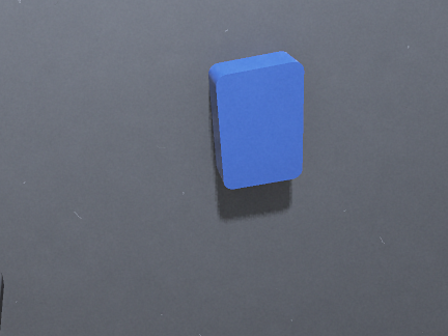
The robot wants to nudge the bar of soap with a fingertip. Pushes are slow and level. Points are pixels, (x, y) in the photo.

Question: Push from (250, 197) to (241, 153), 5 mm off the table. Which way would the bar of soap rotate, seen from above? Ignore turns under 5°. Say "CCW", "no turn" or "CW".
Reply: CW
